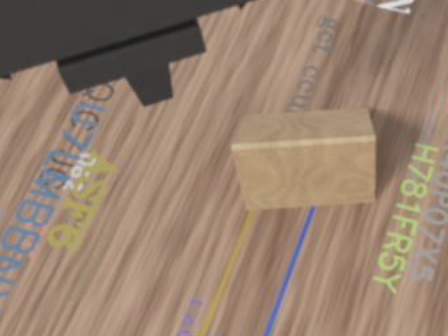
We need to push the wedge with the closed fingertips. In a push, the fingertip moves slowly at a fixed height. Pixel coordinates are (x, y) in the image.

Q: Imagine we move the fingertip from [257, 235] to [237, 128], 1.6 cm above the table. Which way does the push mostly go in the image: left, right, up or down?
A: up

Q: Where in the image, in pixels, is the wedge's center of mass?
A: [307, 152]

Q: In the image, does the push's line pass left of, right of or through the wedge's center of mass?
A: Left of it

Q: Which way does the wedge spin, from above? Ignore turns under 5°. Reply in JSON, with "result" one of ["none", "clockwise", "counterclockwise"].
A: {"result": "clockwise"}
